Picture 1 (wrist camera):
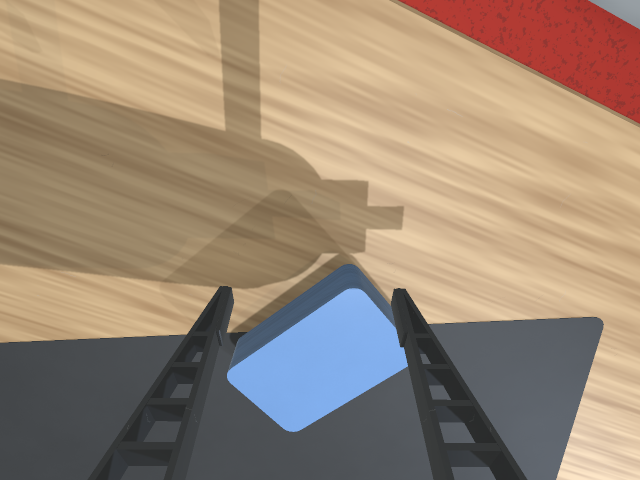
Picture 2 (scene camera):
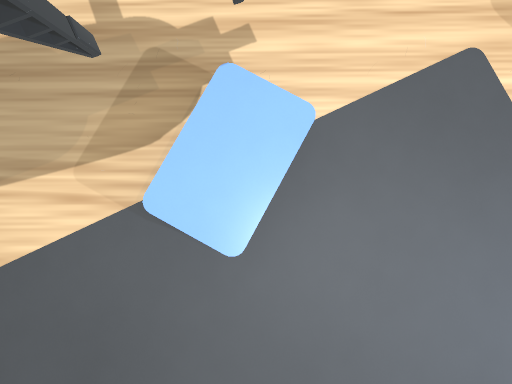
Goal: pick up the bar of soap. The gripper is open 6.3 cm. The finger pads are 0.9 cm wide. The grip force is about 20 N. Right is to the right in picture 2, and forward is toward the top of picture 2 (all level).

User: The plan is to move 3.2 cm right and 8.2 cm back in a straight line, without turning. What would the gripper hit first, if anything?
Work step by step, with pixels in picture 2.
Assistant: Path of the gripper's tip: (164, 19) to (234, 204)
Height above the table: 5.6 cm to 5.6 cm
Nothing is in the way.
Answer: Nothing
